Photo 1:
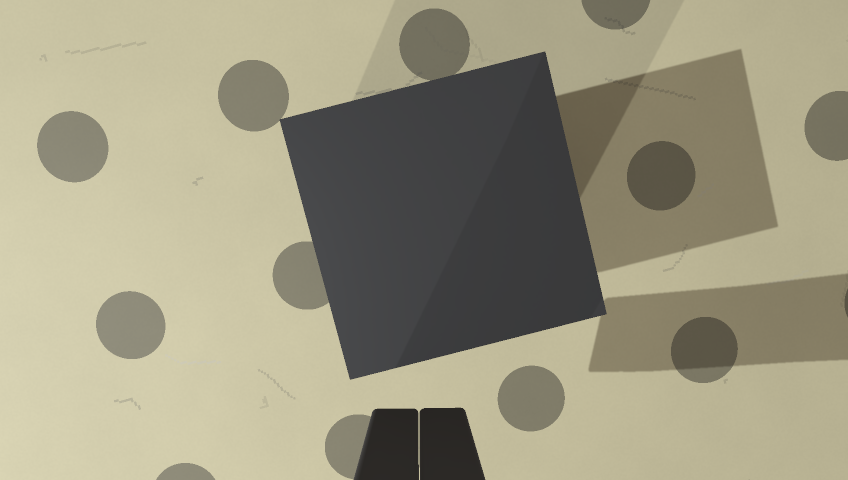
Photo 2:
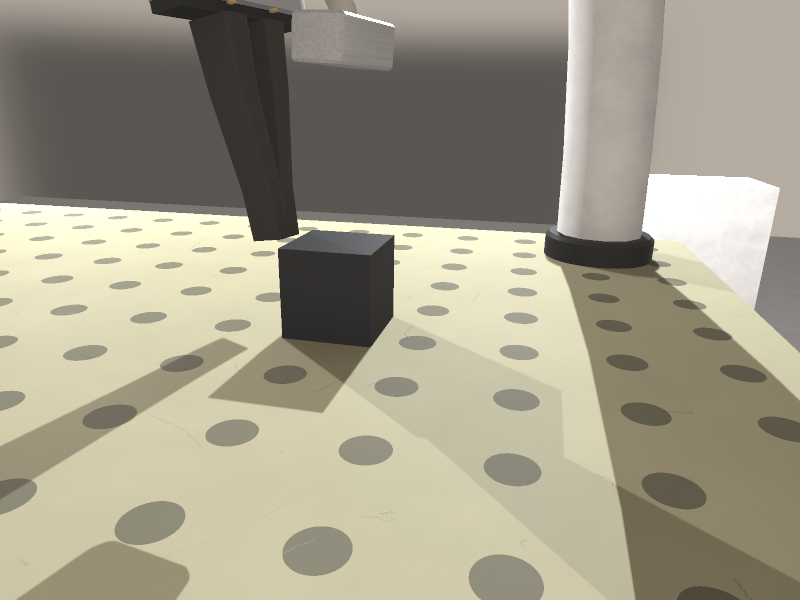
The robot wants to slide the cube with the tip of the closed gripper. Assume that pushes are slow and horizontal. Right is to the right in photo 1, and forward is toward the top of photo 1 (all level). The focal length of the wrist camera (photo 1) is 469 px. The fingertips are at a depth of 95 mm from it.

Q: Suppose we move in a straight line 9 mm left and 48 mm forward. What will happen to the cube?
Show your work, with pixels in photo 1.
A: The push goes from (419, 454) to (372, 217).
In photo 1, it goes mostly up.
The center of mass is at (439, 217). Projected to the push's height, it's at (444, 218).
The push's line passes left of the center of mass.
Pushing up, left of the center of mass, turns it clockwise.
Answer: It slides, and turns clockwise by about 40° (seen from above).

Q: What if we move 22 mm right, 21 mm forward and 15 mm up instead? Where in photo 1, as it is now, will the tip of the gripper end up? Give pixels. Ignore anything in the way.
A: (549, 378)

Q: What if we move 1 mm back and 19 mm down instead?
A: (418, 419)

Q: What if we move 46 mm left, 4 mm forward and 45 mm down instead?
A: (263, 365)

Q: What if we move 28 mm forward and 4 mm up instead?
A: (419, 324)

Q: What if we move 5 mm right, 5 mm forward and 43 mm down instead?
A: (435, 361)
